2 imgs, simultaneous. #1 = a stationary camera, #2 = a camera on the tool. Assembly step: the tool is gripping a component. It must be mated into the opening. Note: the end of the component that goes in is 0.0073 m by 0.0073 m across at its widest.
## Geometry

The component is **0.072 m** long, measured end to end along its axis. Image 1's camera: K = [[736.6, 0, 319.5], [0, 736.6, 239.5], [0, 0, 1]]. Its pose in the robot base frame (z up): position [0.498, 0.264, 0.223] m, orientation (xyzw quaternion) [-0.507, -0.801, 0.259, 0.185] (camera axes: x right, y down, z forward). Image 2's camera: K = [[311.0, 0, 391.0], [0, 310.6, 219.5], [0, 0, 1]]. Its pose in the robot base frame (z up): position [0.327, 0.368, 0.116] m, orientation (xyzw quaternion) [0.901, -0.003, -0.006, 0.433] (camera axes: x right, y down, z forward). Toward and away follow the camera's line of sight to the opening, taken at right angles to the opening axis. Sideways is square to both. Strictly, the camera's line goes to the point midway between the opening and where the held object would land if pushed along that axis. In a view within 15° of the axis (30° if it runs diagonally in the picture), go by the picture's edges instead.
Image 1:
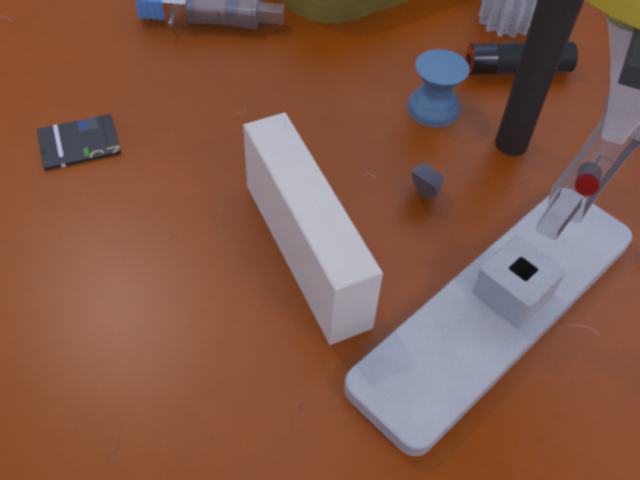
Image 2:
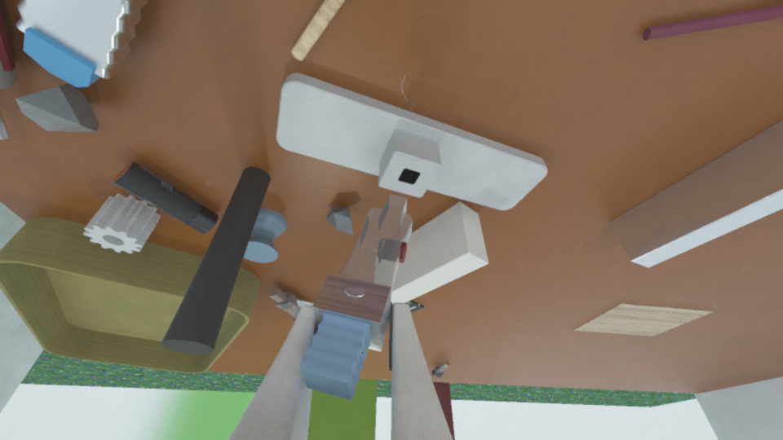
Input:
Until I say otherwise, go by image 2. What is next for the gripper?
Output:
Tilt the component's tail end 13 degrees right and 11 degrees away from the camera, pivoting on its tip. Twist it 22 degrees clockwise, as seen from its tail end. Move the component 4.9 mm right and 2.2 mm away from the camera. Then push it straight in.
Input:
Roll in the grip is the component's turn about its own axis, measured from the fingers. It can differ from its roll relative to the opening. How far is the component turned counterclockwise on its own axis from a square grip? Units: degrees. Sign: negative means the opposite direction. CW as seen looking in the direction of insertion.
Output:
-1
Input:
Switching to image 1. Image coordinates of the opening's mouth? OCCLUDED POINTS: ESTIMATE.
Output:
(523, 268)
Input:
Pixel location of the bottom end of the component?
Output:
(546, 230)
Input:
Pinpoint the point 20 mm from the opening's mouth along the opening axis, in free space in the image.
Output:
(539, 233)
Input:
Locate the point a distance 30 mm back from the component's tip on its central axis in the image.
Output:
(596, 162)
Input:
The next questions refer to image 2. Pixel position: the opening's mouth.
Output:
(409, 176)
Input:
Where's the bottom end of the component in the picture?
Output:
(398, 202)
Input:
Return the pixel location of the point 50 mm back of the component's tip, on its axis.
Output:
(357, 306)
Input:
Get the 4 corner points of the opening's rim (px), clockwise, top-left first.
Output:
(404, 168), (420, 173), (413, 184), (398, 180)
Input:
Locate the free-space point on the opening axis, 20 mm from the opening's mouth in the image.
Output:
(410, 211)
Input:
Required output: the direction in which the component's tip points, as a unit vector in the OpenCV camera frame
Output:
[0.25, -0.63, 0.74]
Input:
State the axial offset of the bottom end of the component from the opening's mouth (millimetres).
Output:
17.2 mm
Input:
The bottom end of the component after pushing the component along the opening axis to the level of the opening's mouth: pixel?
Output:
(397, 173)
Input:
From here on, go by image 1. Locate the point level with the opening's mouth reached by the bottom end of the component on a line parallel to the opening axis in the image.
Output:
(532, 260)
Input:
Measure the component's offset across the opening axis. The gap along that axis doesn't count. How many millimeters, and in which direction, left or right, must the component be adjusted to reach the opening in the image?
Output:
1.7 mm, left
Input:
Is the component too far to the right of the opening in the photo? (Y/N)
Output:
Y
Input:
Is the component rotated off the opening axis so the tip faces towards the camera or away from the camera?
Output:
towards
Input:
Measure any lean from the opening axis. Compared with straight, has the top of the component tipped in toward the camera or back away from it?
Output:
It has tipped 15 degrees back away from the camera.
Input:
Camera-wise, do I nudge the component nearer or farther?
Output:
nearer
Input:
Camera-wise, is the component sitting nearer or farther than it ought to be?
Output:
farther
